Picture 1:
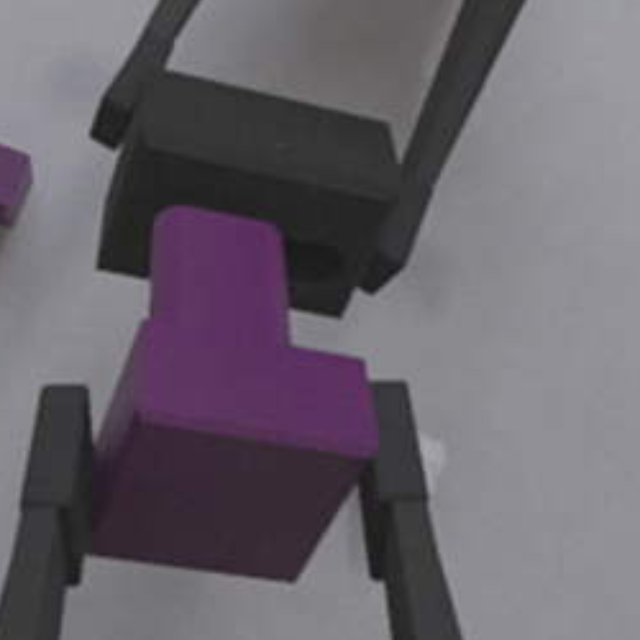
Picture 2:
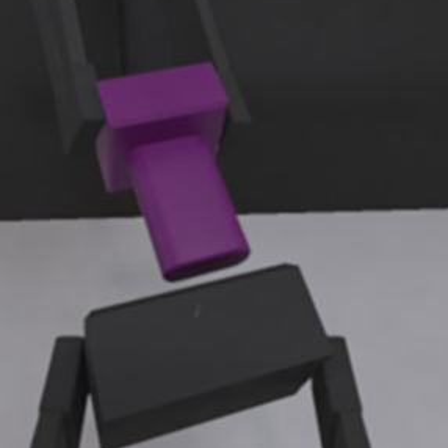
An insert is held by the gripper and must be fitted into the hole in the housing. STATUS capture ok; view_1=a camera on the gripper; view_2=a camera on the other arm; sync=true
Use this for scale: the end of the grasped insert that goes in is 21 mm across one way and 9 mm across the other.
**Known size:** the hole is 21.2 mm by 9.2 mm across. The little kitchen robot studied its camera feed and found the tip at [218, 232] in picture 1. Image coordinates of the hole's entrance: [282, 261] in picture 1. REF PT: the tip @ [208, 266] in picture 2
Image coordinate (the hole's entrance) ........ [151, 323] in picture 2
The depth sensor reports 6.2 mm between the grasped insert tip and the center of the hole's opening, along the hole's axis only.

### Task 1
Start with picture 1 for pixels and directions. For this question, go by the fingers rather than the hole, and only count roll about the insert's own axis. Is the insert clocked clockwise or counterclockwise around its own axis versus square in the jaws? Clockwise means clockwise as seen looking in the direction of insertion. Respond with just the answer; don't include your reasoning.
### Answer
Clockwise
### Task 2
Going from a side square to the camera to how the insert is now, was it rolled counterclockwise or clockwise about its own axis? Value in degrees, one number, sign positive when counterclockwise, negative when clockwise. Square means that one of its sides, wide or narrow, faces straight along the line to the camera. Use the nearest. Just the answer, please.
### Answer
-18
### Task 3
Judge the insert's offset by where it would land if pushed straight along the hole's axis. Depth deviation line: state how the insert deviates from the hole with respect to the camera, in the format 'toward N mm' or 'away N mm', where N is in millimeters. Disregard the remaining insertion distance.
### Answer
toward 13 mm
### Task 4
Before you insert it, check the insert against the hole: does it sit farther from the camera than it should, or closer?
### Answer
Closer
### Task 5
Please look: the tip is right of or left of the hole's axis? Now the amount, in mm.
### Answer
Left, 10 mm
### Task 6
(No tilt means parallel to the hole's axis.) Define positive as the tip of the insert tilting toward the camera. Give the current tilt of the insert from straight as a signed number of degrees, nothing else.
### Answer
3
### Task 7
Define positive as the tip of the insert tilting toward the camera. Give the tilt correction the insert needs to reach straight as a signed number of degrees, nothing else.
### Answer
-3
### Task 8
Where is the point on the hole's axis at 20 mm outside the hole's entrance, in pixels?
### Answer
[289, 353]
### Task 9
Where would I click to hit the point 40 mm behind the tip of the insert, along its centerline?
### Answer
[222, 458]
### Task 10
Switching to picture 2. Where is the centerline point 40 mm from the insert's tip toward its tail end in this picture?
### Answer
[157, 126]
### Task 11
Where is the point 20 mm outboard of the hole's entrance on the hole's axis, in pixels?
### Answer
[130, 241]
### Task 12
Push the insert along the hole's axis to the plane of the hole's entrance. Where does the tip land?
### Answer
[216, 293]
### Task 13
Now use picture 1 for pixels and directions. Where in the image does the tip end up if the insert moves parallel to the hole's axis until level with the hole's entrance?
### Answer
[218, 206]
